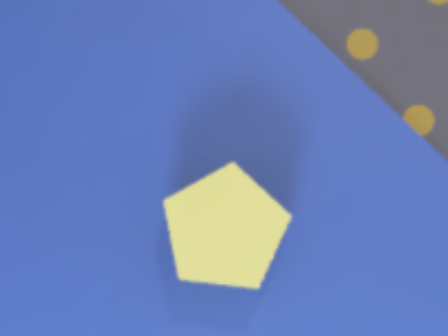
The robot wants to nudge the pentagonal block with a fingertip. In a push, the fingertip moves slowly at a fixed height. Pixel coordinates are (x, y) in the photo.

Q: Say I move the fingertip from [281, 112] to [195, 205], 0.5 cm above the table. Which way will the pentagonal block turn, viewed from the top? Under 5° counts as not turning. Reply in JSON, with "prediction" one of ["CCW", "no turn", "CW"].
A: {"prediction": "CCW"}
